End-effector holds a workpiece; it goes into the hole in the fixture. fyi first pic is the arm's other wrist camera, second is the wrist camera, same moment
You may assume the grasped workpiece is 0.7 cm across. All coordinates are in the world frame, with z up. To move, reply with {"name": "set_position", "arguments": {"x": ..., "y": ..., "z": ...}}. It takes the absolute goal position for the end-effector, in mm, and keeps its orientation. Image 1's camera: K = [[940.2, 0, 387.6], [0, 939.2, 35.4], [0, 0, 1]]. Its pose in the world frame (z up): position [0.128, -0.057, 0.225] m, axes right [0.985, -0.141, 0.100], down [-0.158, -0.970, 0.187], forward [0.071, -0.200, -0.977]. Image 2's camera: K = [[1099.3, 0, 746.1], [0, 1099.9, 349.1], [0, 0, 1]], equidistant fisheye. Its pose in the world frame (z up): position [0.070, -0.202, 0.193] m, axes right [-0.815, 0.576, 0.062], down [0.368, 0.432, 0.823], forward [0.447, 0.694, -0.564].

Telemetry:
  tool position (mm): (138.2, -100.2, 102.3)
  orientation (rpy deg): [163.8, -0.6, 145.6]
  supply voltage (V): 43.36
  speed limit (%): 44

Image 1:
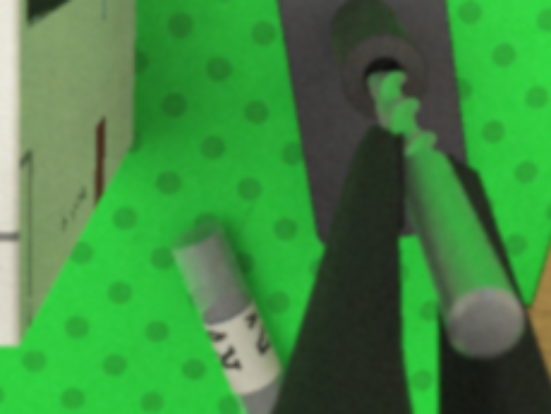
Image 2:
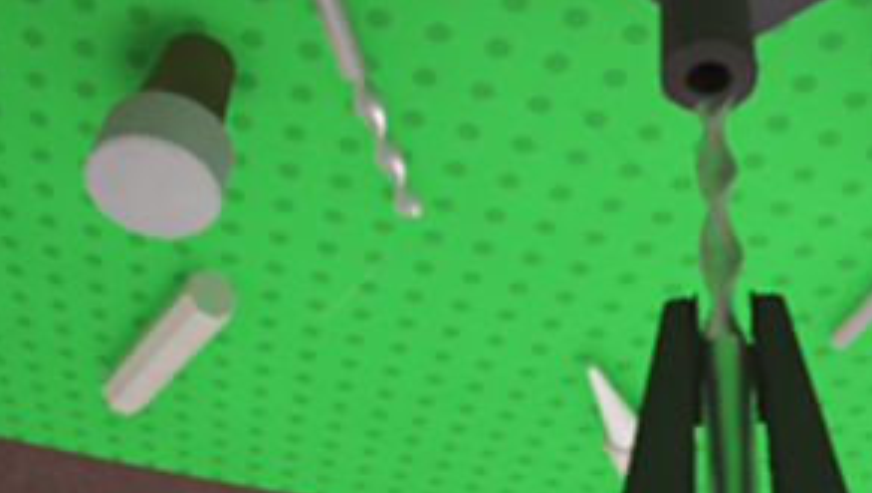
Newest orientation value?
[163.8, -0.6, 145.6]
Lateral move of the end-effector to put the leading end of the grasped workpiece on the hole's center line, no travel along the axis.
{"name": "set_position", "arguments": {"x": 138.3, "y": -101.1, "z": 102.3}}
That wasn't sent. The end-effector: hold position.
{"name": "set_position", "arguments": {"x": 138.2, "y": -100.2, "z": 102.3}}
